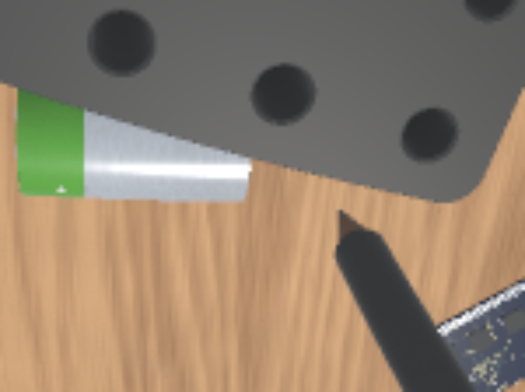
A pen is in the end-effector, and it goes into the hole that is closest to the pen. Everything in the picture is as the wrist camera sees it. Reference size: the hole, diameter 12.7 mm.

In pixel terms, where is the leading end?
[340, 211]
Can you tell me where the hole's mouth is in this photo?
[283, 94]
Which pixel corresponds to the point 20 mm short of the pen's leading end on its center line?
[375, 278]
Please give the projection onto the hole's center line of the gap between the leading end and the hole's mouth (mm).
48
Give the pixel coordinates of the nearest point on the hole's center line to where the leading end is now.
[340, 211]
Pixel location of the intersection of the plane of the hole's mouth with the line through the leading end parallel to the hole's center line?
[283, 94]
